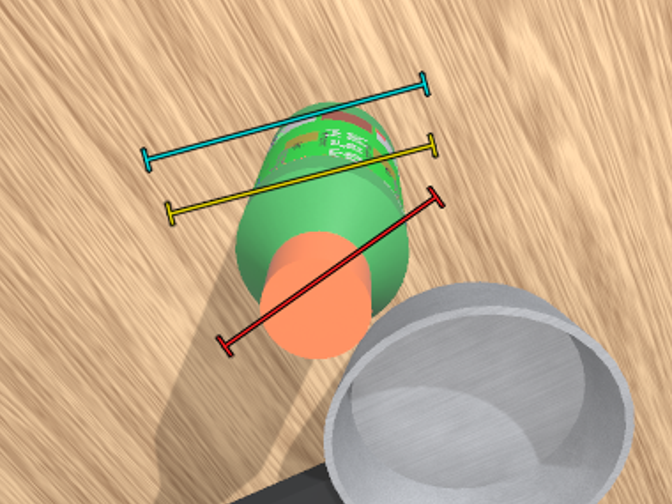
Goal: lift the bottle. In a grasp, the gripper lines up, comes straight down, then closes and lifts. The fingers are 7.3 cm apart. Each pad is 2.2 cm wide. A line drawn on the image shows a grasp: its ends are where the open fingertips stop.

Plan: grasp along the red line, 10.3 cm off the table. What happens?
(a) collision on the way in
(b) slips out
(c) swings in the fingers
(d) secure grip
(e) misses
d
